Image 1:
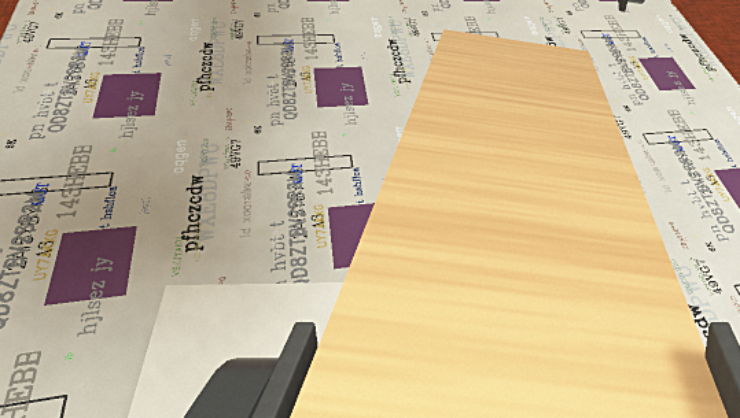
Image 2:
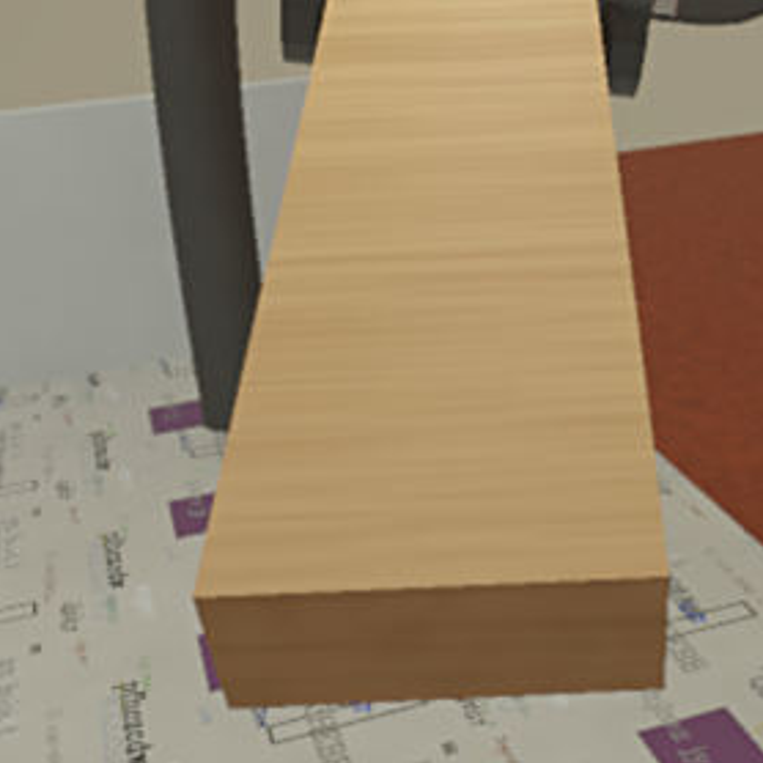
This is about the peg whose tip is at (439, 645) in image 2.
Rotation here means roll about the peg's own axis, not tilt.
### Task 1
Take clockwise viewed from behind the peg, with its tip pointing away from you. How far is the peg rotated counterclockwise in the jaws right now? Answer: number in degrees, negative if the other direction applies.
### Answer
-9
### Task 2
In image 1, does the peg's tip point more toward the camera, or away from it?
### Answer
Away
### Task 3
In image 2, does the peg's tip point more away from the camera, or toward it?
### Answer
Toward
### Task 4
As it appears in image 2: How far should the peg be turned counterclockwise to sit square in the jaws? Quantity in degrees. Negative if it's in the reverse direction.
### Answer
-9
